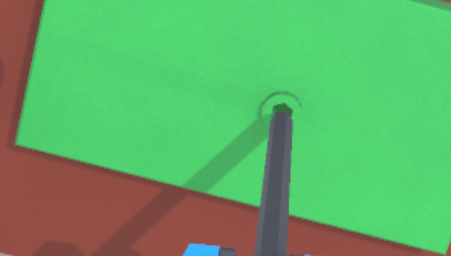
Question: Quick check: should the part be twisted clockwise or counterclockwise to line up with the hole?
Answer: counterclockwise
